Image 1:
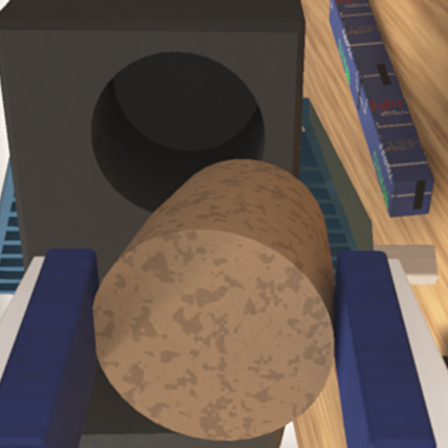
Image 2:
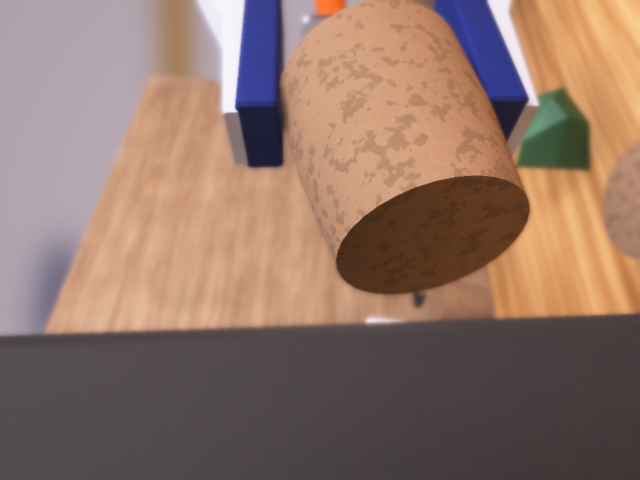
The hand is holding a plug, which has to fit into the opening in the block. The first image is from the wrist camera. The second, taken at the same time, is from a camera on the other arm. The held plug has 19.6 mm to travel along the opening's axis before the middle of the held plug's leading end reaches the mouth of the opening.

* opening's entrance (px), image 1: x=178, y=138
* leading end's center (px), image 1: x=246, y=235
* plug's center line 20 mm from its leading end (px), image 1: x=225, y=296
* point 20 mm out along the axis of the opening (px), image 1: x=170, y=185
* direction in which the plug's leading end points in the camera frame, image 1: [0.14, -0.48, 0.86]
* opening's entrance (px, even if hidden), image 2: x=349, y=425
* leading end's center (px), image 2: x=431, y=245
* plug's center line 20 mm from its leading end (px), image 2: x=389, y=140
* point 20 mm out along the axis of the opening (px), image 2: x=338, y=278
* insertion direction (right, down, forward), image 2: [0.04, 0.83, -0.56]
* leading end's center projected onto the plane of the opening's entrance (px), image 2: x=465, y=402
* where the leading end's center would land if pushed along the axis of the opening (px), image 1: x=245, y=185
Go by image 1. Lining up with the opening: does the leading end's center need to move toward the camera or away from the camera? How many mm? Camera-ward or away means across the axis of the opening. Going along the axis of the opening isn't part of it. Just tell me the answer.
7.6 mm toward
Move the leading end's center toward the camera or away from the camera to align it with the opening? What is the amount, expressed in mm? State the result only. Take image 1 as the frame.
7.6 mm toward
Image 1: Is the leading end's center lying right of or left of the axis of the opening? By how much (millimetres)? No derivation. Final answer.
12.2 mm right
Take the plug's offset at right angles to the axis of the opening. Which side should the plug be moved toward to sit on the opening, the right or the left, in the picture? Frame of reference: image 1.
left
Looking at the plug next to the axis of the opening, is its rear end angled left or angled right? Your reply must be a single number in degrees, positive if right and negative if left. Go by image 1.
-8
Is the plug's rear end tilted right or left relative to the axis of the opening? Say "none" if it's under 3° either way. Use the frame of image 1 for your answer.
left
